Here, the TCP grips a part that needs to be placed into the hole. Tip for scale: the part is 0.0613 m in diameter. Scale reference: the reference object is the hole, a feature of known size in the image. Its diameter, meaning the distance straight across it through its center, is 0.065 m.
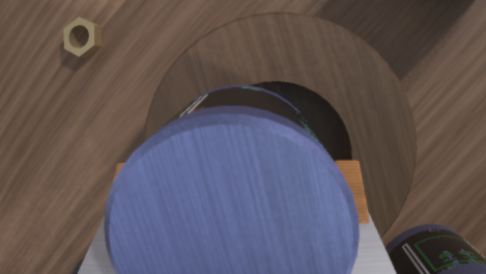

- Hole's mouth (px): (275, 159)
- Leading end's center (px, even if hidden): (240, 162)
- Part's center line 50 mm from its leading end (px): (233, 210)
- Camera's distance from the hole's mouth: 17.5 cm
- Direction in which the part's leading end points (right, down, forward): [-0.04, -0.25, 0.97]
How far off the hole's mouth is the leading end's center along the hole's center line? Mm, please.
Can't tell exactly when looking along the axis: probably 0 to 17 mm. A look from the side would help.
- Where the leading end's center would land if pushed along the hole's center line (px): (242, 158)
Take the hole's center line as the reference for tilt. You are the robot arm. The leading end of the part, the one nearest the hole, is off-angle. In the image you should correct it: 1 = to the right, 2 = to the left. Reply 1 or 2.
1
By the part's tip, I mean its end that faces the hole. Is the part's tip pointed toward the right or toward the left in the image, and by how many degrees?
Toward the left, 4°
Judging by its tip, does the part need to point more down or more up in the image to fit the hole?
down
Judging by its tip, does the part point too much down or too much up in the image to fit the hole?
up
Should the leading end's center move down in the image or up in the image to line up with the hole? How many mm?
0 mm
